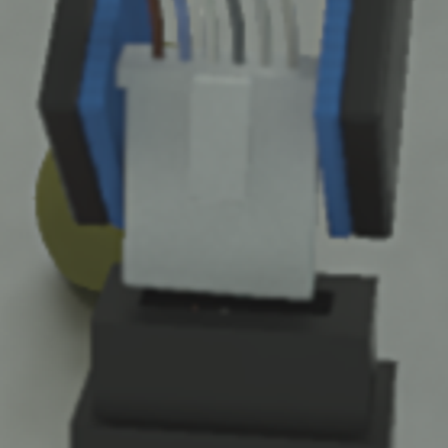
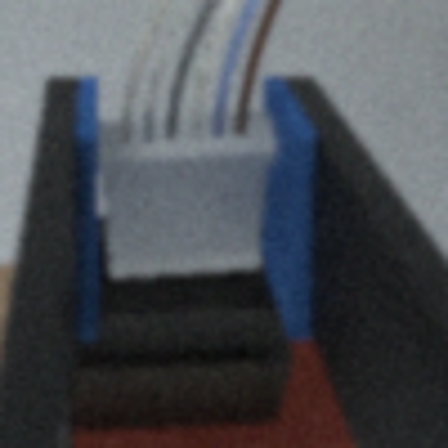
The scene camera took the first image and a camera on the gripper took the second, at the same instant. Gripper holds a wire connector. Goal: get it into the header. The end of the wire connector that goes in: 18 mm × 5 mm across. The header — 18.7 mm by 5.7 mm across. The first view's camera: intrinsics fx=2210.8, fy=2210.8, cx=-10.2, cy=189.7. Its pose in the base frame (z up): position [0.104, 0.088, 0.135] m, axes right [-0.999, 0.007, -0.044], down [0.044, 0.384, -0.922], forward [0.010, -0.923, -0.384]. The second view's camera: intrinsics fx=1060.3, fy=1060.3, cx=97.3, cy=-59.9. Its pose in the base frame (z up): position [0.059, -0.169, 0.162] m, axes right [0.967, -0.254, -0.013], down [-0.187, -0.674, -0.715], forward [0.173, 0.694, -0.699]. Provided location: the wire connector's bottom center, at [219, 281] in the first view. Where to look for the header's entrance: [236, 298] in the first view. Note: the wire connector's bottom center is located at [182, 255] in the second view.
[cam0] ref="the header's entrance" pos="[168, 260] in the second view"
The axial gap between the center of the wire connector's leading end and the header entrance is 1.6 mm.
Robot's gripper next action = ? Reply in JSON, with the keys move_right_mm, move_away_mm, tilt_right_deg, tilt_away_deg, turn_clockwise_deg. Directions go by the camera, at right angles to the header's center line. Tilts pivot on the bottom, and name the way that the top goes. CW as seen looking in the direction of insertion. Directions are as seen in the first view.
{"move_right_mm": 1.7, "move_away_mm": -0.5, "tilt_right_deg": -2, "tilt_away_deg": 4, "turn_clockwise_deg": 0}

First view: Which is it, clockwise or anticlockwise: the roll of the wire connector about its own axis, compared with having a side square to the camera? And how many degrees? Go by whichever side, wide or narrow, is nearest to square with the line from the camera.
clockwise, 6 degrees
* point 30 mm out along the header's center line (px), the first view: [235, 4]
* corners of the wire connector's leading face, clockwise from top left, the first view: [131, 262], [314, 277], [310, 301], [123, 286]
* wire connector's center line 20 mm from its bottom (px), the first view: [224, 93]
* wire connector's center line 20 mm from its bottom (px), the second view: [182, 154]
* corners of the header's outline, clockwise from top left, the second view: [92, 243], [240, 236], [246, 278], [94, 284]
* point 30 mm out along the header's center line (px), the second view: [178, 115]
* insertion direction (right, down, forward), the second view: [0.01, 0.72, 0.70]
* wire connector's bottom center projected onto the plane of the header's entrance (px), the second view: [182, 262]
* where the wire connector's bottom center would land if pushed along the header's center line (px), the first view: [219, 296]

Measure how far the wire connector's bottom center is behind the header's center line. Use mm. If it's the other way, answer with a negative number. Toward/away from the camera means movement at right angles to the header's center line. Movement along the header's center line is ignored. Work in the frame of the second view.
0.0

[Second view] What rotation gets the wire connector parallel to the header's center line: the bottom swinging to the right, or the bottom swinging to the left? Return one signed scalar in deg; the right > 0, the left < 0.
-3
